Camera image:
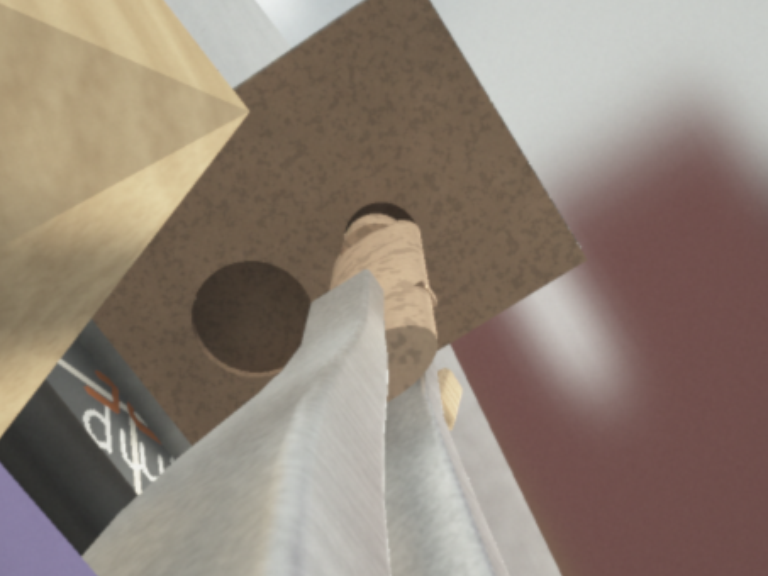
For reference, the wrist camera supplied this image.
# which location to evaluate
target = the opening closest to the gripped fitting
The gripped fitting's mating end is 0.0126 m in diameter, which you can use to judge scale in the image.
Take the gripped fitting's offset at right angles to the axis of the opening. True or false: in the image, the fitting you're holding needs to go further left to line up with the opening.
False
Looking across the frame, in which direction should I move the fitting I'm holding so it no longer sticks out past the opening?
To the right.
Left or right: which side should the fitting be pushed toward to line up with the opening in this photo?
right
